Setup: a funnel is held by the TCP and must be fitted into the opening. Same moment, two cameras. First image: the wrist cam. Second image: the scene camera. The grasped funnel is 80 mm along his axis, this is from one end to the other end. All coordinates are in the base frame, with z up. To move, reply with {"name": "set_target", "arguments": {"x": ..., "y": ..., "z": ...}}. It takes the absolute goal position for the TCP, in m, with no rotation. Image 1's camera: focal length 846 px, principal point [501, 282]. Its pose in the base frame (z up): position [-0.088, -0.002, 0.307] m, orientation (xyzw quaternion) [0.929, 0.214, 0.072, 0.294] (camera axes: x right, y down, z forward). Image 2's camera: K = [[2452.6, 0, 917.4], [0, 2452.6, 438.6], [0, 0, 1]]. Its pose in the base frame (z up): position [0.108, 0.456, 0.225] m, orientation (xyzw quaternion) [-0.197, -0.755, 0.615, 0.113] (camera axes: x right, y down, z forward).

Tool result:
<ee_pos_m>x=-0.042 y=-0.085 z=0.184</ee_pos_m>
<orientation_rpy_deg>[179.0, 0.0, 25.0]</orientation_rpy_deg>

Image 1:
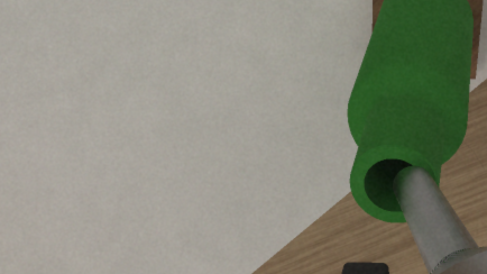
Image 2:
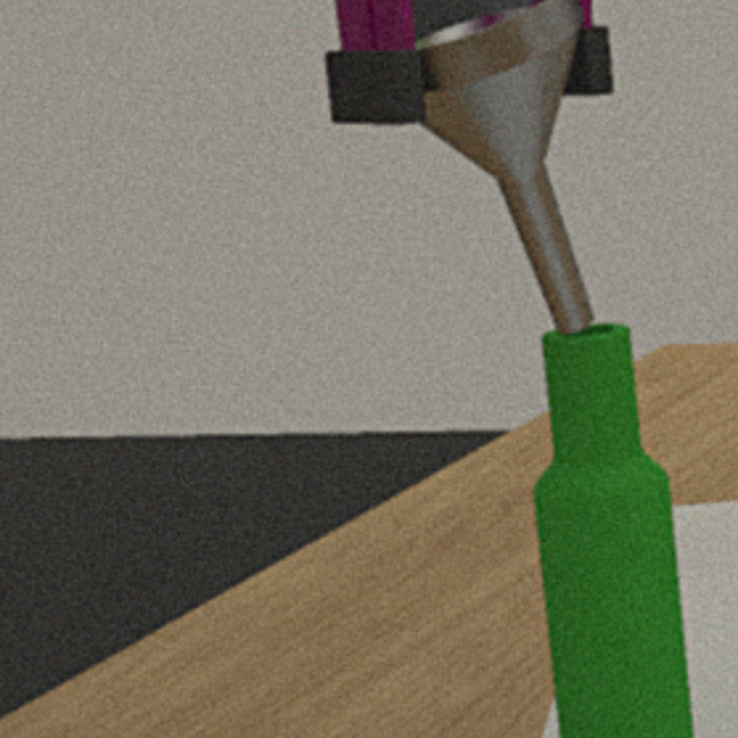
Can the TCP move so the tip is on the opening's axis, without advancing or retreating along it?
{"name": "set_target", "arguments": {"x": -0.045, "y": -0.089, "z": 0.184}}
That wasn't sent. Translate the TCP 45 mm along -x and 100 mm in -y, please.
{"name": "set_target", "arguments": {"x": -0.087, "y": -0.185, "z": 0.184}}
